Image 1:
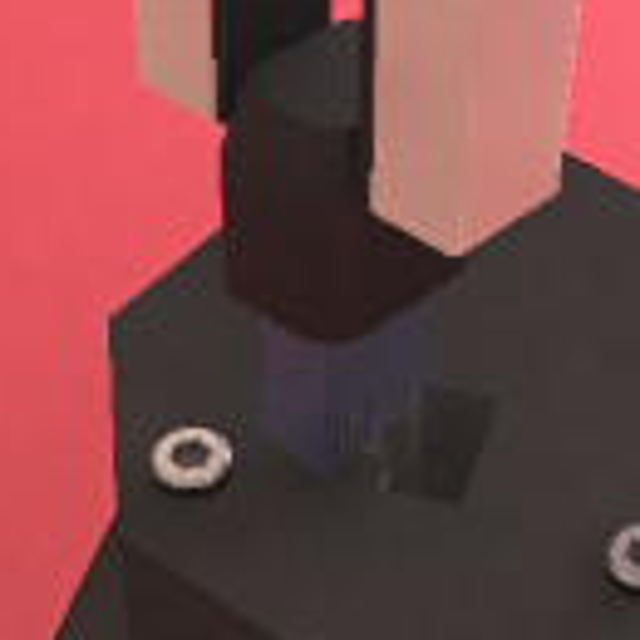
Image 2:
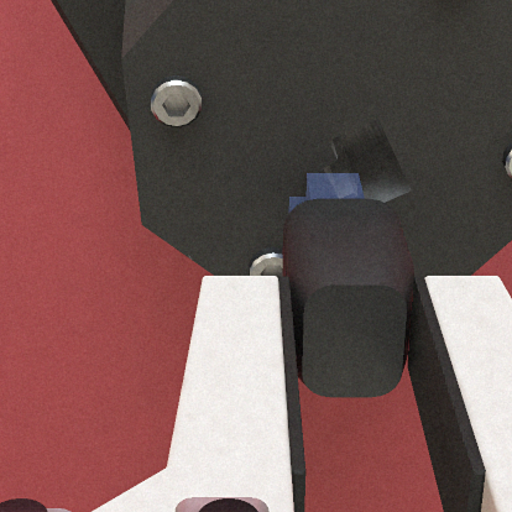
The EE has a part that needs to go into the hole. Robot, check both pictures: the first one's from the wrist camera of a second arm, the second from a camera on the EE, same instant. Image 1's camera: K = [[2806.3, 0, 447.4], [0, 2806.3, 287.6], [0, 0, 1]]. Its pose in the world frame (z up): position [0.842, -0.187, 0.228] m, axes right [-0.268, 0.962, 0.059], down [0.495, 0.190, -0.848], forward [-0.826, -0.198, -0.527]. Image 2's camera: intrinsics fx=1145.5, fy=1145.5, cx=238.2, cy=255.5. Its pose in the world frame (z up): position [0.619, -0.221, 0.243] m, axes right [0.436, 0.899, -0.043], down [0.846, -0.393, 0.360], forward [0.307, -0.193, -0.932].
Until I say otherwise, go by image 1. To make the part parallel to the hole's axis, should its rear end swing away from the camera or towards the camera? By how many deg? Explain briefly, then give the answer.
Tip at [344, 423]
30 mm back along its center line: [348, 108]
If it were straight, that would be at [332, 140]
The difference has a component of 34.3 px away from the camera
At about 9.12 px/mm, that's 34.3 / 9.12 = 3.8 mm
Its rear end leans asin(3.8 / 30) = 7° that way, so its tip points towards the camera
Final answer: 7° towards
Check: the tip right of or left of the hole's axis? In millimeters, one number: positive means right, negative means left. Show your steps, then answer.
Tip at [344, 423], hole at [439, 443]
Gap along the axis ≈ 2.8 mm
Pushed straight in, it lands at [345, 447]
Its miss has a component of 94.3 px left
Scale that way ≈ 12.5 px/mm
Offset = 94.3 / 12.5 = 7.5 mm
Final answer: -7.5
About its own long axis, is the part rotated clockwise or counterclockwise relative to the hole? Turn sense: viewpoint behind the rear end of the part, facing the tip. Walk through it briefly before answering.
Across its tip, its midline runs from [304, 399] to [385, 448]
Matched to the hole, that would run from [291, 412] to [397, 434]
So it's rolled about 26° clockwise
Final answer: Clockwise
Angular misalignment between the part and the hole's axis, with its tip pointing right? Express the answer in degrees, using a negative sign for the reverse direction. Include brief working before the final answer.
Tip at [344, 423]
30 mm back along its center line: [348, 108]
If it were straight, that would be at [332, 140]
The difference has a component of 16.6 px right
At about 13.84 px/mm, that's 16.6 / 13.84 = 1.2 mm
Its rear end leans asin(1.2 / 30) = 2° that way, so its tip points left
Final answer: -2
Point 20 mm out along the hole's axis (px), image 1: [438, 263]
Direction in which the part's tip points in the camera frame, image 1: [-0.03, 0.80, 0.61]
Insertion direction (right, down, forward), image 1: [0.00, 0.71, 0.70]
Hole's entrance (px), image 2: [370, 166]
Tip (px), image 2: [330, 213]
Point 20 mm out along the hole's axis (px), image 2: [397, 248]
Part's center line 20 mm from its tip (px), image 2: [343, 284]
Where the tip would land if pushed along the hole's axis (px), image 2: [328, 202]
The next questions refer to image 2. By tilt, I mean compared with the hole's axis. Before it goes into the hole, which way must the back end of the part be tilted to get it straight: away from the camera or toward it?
The back end must be tilted 7° away from the camera.
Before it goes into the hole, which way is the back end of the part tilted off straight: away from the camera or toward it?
The back end is tilted 7° toward the camera.
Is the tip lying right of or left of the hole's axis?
Left
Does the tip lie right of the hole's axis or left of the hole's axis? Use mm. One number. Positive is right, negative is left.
-6.6
